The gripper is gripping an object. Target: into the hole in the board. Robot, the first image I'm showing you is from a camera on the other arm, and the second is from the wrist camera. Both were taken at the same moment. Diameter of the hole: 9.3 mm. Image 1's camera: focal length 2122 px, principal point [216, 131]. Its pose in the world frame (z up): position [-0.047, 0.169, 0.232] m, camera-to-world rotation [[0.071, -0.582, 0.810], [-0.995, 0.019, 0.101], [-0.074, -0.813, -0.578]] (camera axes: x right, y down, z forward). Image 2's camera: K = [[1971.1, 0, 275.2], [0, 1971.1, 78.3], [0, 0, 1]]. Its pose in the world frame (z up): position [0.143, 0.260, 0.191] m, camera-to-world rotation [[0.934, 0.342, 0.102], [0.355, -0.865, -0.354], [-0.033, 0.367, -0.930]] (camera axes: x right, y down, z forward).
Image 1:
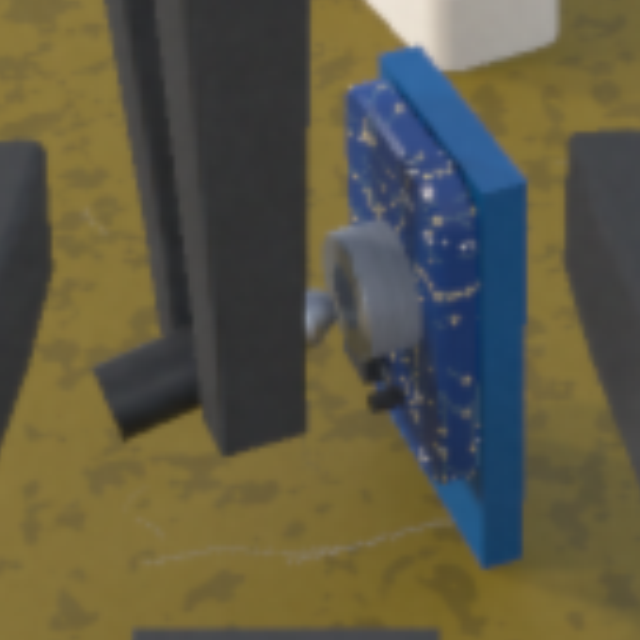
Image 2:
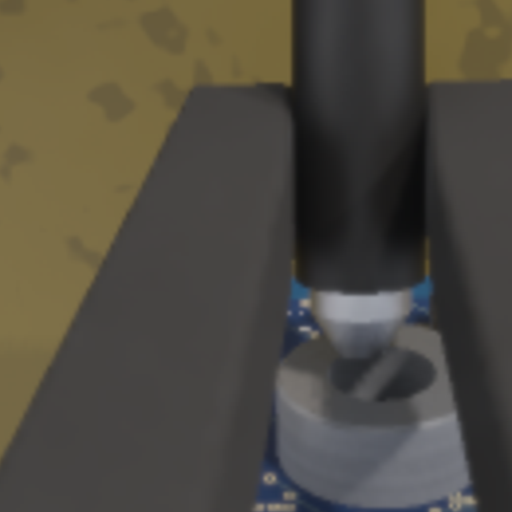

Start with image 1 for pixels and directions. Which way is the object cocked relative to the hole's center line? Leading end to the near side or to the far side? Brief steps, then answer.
If it were straight, the object would be seen about 76° from end-on
It's seen about 84° from end-on
Its rear end leans 84 - 76 = 8° to the far side, so its leading end points to the near side
Answer: near side
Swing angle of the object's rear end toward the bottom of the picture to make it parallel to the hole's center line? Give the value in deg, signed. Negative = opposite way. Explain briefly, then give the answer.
Leading end at [332, 304]
30 mm back along its center line: [130, 394]
If it were straight, that would be at [121, 362]
The difference has a component of 33.3 px toward the bottom of the picture
At about 7.5 px/mm, that's 33.3 / 7.5 = 4.4 mm
Its rear end leans asin(4.4 / 30) = 8° that way, so its leading end points toward the top of the picture
Answer: -8
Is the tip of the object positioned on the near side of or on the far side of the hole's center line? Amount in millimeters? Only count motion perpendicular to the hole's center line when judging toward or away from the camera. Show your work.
Image 1: leading end at [332, 304], hole at [345, 296]
Image 2: leading end at [360, 352], hole at [381, 372]
Let g be the gap along the axis, d the offset away from image 1's camera, and s the offset downward in image 1
s ≈ 0.5 mm
In image 1 it looks 1.9 mm out along the axis: 0.97 g + 0.25 d = 1.9
In image 2 it looks -1.8 mm across the axis (right is positive): 0.74 d - 0.67 s = -1.8
Solving: g = 2.5 mm, d = -2.0 mm
Answer: near side, 2.0 mm
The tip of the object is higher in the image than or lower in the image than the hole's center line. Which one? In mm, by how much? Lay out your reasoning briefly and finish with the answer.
Leading end at [332, 304], hole at [345, 296]
Gap along the axis ≈ 2.5 mm
Pushed straight in, it lands at [349, 299]
Its miss has a component of 3.9 px toward the bottom of the picture
Scale that way ≈ 7.34 px/mm
Offset = 3.9 / 7.34 = 0.5 mm
Answer: lower, 0.5 mm
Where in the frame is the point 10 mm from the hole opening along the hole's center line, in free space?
[276, 315]
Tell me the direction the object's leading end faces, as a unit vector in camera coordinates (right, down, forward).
[0.91, -0.40, 0.09]
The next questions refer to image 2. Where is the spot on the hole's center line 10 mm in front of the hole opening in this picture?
[380, 267]
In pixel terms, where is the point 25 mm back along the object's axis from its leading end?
[358, 59]
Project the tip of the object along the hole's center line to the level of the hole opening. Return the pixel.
[361, 378]
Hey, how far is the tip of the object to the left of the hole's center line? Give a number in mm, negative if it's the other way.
1.8
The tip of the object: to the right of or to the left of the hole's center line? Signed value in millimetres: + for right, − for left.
-1.8
